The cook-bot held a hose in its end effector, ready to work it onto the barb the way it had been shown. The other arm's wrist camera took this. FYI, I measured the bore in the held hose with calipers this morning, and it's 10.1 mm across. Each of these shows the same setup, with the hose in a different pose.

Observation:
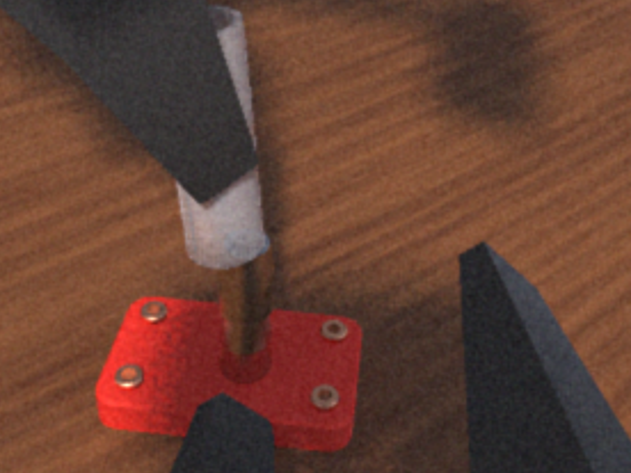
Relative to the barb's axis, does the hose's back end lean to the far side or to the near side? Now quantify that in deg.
Far side, 5°
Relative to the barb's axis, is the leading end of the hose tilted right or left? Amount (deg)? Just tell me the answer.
Right, 5°
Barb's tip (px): (246, 242)
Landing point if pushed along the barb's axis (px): (226, 255)
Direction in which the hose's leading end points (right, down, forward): [0.02, 0.88, 0.47]

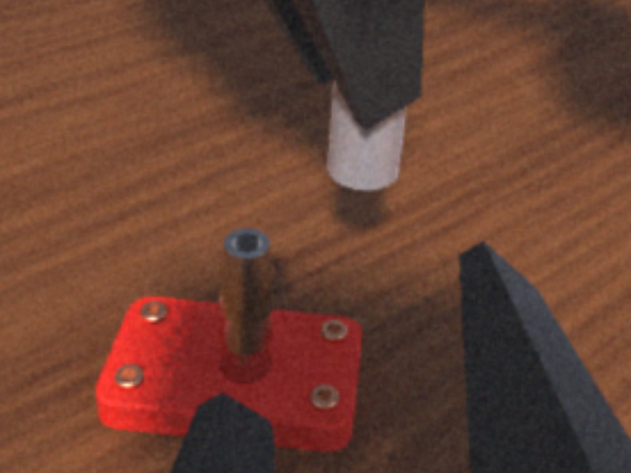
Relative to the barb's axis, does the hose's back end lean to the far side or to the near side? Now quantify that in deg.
0°
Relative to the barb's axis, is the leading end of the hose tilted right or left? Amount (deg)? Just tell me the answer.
0°
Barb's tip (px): (246, 242)
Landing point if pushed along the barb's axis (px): (359, 204)
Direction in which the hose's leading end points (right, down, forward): [-0.09, 0.84, 0.53]

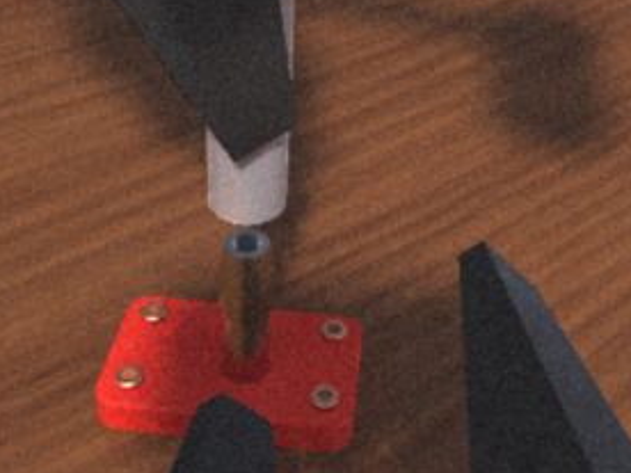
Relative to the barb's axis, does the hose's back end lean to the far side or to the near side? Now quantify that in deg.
0°
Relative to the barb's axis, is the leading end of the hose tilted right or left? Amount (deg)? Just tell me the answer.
0°
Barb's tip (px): (246, 242)
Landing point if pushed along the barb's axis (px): (246, 242)
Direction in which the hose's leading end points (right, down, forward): [-0.09, 0.84, 0.53]

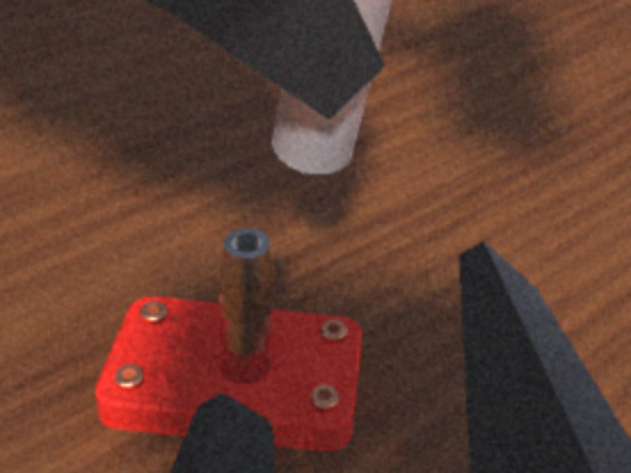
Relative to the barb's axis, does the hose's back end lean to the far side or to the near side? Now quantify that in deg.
Near side, 6°
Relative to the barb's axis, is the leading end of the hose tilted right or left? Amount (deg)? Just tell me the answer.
Left, 7°
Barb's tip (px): (246, 242)
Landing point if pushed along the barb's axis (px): (306, 248)
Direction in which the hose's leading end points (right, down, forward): [-0.21, 0.77, 0.61]

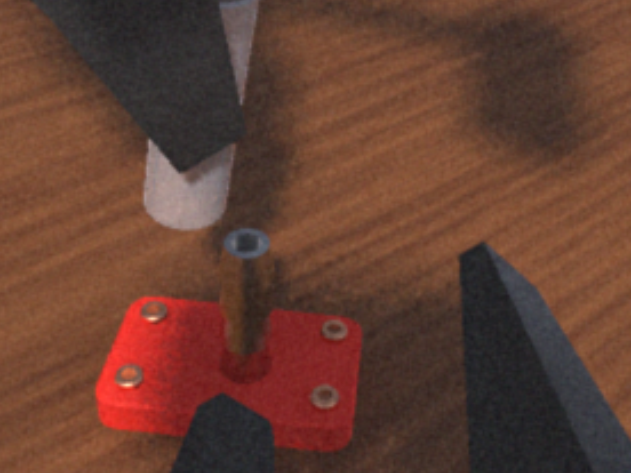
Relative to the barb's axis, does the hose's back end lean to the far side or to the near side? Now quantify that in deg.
Near side, 5°
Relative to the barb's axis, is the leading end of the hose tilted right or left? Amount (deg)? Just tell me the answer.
Left, 7°
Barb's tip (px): (246, 242)
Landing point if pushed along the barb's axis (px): (187, 257)
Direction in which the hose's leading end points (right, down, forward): [-0.22, 0.79, 0.58]

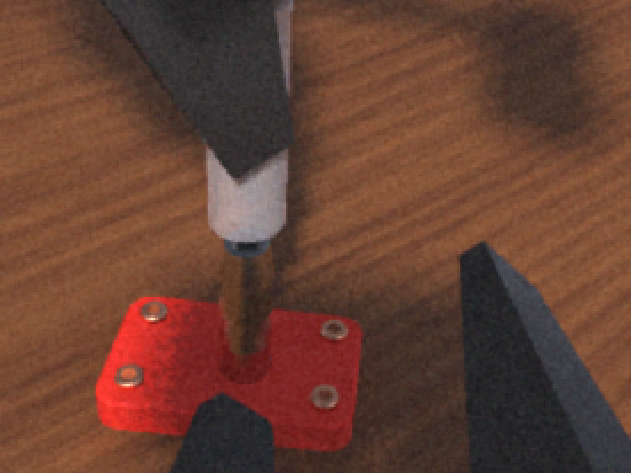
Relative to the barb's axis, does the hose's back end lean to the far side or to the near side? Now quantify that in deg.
Far side, 2°
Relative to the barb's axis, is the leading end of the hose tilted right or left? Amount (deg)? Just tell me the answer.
0°
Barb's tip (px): (246, 242)
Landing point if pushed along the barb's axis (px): (247, 242)
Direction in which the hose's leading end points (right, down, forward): [-0.07, 0.86, 0.50]

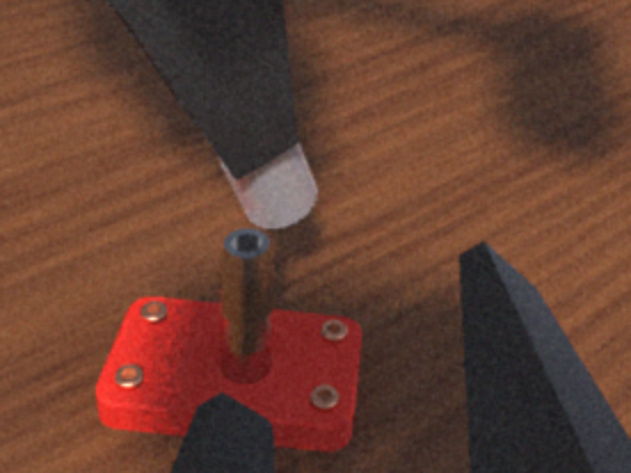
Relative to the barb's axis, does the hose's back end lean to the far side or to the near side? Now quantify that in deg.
Near side, 9°
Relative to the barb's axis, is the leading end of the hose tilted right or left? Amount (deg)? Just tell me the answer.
Right, 19°
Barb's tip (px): (246, 242)
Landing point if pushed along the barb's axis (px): (280, 233)
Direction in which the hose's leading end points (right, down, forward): [0.22, 0.71, 0.67]

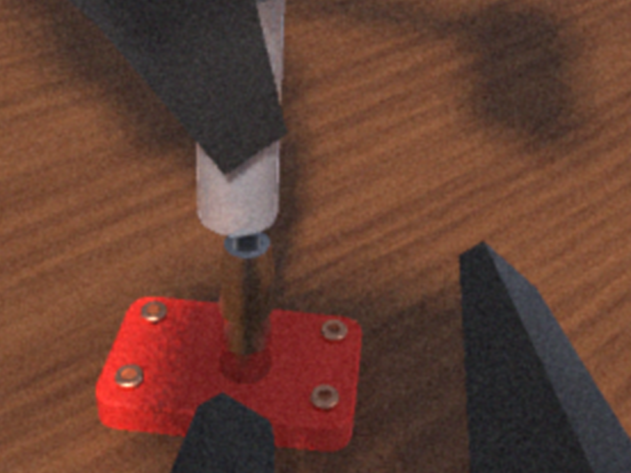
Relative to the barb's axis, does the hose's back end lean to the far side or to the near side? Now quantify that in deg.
0°
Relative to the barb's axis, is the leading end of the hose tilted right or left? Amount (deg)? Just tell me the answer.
0°
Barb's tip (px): (246, 242)
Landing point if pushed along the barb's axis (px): (237, 254)
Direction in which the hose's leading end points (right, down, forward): [-0.09, 0.84, 0.53]
